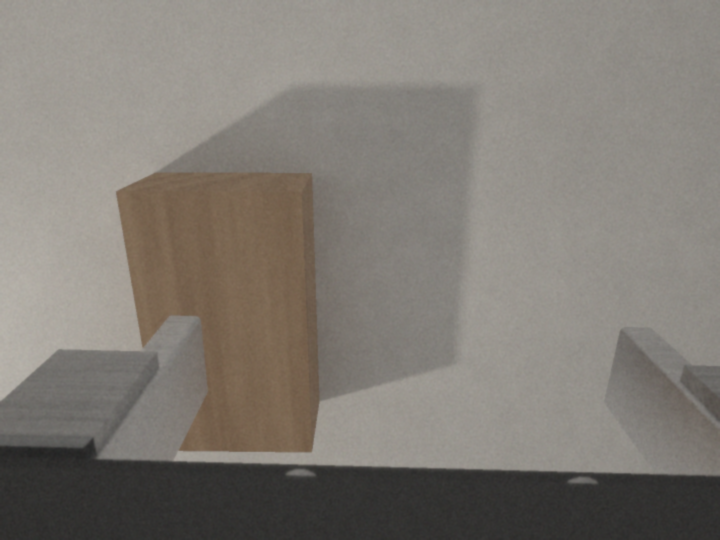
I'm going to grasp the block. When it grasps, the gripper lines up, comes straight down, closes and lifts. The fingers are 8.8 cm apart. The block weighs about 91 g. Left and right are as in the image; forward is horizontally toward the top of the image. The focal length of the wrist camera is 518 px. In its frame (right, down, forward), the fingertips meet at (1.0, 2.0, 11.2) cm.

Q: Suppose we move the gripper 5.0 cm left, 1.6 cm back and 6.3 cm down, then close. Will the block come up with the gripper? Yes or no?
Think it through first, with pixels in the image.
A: Open fingertips: (117, 300) and (374, 306)
Their height above the table: 1.7 cm
Way in: clear.
The fingers overlap it by 1.4 cm from their tips.
Width at the pads: 5.3 cm
Once gripped, the pads press on it head-on.
Weight: about 91 g
Center of mass: (234, 314), 0.5 cm horizontally from the middle of where it's gripped
The pads can hold that.
Answer: Yes
